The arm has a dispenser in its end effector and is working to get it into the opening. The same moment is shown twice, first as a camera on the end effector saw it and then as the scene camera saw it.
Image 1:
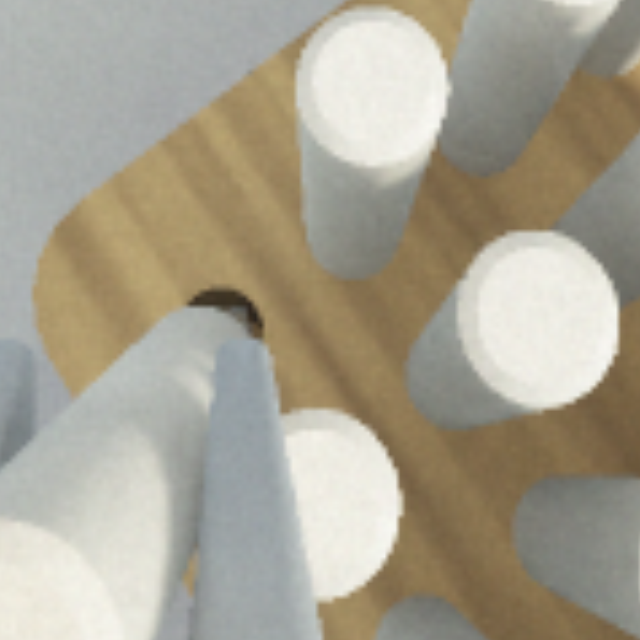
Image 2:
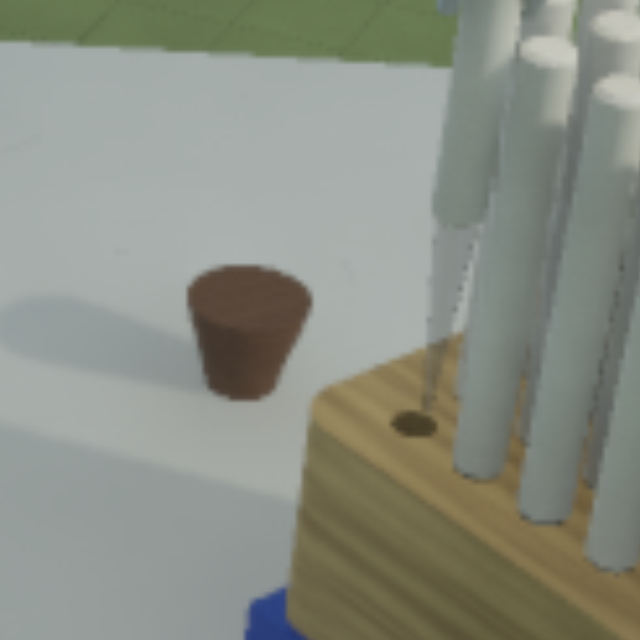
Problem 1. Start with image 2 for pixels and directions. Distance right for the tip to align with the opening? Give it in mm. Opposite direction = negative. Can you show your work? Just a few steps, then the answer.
Tip at (426, 410), opening at (414, 424)
Gap along the axis ≈ 2.0 mm
Pushed straight in, it lands at (424, 420)
Its miss has a component of 9.1 px right
Scale that way ≈ 6.02 px/mm
Offset = 9.1 / 6.02 = 1.5 mm
Answer: -1.5
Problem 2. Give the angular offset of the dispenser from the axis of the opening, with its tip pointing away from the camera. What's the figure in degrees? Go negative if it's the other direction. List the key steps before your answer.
Tip at (426, 410)
50 mm back along its center line: (464, 174)
If it were straight, that would be at (467, 146)
The difference has a component of 23.9 px towards the camera
At about 3.08 px/mm, that's 23.9 / 3.08 = 7.8 mm
Its top leans asin(7.8 / 50) = 9° that way, so its tip points away from the camera
Answer: 9
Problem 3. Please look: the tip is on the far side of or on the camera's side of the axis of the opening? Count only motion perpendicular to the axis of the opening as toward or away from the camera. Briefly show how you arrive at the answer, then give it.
Tip at (426, 410), opening at (414, 424)
Gap along the axis ≈ 2.0 mm
Pushed straight in, it lands at (424, 420)
Its miss has a component of 6.2 px away from the camera
Scale that way ≈ 3.28 px/mm
Offset = 6.2 / 3.28 = 1.9 mm
Answer: far side
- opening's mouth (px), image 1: (220, 334)
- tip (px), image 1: (240, 314)
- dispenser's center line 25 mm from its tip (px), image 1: (218, 346)
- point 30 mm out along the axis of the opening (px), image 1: (201, 310)
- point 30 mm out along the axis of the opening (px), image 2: (438, 271)
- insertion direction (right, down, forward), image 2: [-0.01, 0.79, 0.62]
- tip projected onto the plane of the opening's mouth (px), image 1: (241, 316)
